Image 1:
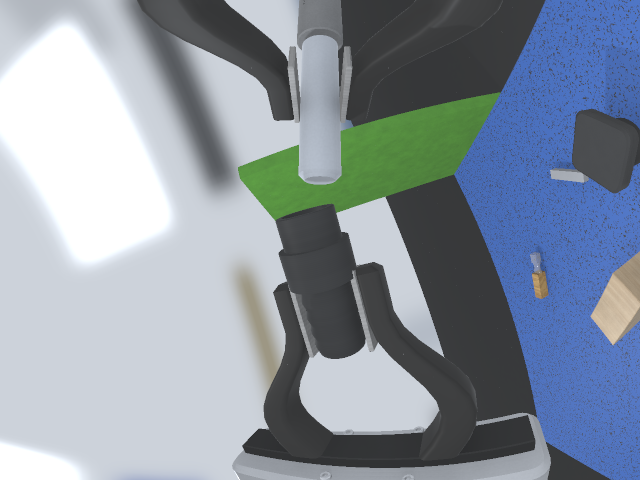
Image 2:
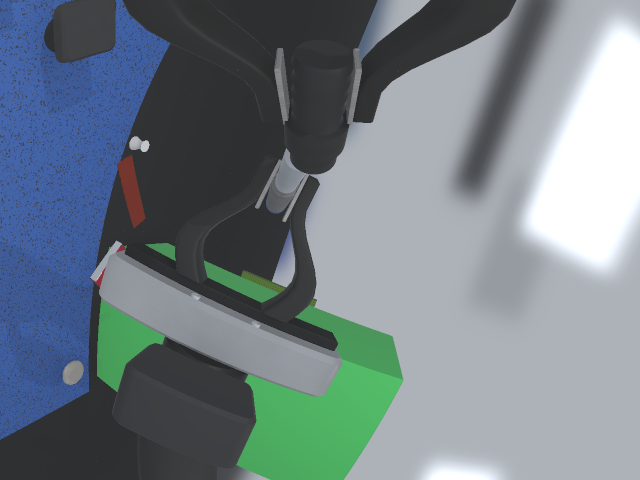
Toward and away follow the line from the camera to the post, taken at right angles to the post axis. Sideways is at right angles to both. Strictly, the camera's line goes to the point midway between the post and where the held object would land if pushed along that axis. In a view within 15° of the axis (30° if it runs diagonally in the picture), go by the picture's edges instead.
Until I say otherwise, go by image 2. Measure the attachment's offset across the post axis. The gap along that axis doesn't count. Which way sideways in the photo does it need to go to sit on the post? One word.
left
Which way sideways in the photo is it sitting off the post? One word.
right
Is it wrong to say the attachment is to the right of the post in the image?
No
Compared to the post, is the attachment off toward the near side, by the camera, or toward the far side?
Toward the near side, 1.7 mm.
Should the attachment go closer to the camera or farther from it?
Farther
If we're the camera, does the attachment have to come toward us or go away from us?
away from us
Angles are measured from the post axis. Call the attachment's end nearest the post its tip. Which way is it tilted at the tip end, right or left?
right
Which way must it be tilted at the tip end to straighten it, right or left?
left
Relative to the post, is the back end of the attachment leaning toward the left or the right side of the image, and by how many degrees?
Toward the left side, 16 degrees
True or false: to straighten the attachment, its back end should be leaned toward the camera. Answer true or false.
true
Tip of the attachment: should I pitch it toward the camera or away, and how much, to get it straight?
Away, 15°
